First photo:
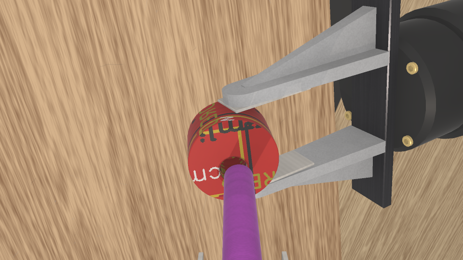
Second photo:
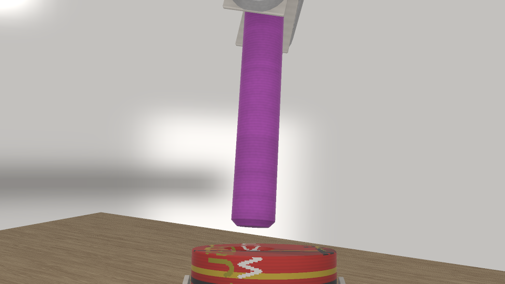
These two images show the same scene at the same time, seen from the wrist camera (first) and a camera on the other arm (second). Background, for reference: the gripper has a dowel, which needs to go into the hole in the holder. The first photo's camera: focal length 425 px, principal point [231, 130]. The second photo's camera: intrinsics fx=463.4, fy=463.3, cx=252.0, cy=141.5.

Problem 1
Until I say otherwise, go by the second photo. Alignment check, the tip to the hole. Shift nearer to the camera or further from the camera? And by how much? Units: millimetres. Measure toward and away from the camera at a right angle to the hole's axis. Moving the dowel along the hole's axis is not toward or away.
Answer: Further, 1.3 mm

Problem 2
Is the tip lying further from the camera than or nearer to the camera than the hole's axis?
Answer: Nearer

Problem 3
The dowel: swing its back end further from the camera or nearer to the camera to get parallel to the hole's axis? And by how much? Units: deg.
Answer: Nearer, 6°

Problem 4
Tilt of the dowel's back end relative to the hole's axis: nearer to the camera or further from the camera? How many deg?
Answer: Further, 6°
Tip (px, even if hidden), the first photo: [238, 175]
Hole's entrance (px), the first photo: [233, 170]
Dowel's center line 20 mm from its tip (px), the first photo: [239, 206]
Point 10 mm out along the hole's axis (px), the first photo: [236, 184]
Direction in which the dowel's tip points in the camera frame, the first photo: [0.00, -0.39, 0.92]
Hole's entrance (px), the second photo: [249, 248]
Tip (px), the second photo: [252, 226]
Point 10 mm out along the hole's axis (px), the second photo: [250, 206]
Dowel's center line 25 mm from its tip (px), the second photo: [258, 125]
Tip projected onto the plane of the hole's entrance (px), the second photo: [252, 249]
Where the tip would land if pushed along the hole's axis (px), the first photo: [236, 168]

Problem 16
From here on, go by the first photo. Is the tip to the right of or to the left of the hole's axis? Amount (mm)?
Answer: Right, 1.3 mm

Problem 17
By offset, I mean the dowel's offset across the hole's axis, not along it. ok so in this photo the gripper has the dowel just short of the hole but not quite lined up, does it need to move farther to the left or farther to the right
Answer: farther to the left

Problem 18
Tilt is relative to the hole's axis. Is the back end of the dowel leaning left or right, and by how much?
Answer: Left, 5°

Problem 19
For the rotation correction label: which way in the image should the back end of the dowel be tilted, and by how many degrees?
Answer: Right, 5°
